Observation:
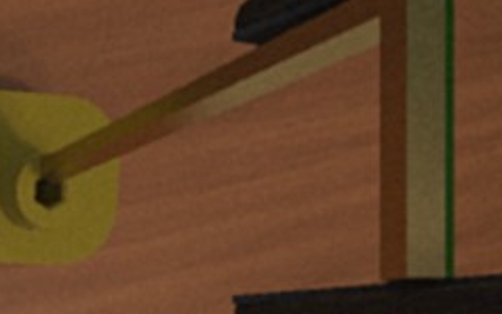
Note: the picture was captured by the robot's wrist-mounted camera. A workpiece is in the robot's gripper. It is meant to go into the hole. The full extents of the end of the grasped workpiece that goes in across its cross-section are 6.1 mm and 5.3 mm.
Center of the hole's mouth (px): [50, 190]
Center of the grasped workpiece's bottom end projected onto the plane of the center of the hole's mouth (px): [48, 169]
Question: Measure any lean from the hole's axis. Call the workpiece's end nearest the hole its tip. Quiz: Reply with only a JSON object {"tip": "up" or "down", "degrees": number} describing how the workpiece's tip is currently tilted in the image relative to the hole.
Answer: {"tip": "down", "degrees": 7}
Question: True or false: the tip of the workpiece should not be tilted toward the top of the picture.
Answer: False
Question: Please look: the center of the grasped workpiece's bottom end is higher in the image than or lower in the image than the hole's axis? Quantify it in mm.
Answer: Higher, 3.8 mm
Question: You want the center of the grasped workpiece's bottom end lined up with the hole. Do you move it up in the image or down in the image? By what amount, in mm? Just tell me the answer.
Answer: Down, 3.8 mm
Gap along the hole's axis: 1.4 mm
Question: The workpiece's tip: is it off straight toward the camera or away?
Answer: Away, by 4°.
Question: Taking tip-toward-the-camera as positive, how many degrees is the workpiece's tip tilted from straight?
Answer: -4 degrees
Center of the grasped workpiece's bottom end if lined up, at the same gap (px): [54, 190]
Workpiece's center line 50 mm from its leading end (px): [227, 86]
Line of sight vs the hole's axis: 30 degrees
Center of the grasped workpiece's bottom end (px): [52, 169]
